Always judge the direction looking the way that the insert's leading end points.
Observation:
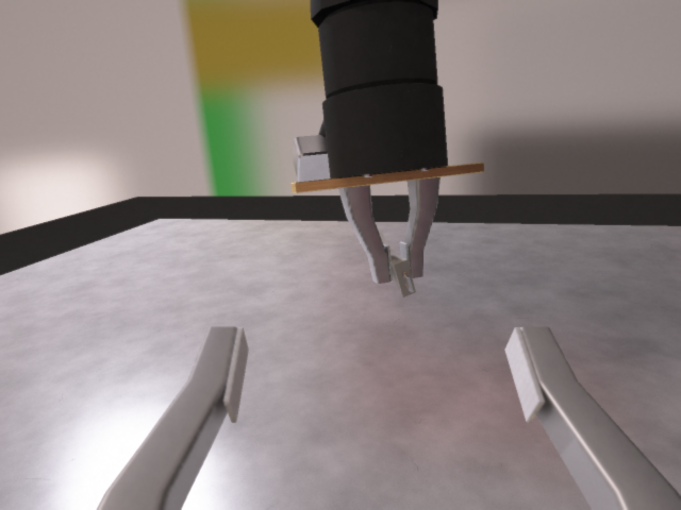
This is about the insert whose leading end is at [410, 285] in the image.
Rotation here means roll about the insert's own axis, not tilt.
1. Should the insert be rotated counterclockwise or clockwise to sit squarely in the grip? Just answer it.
counterclockwise
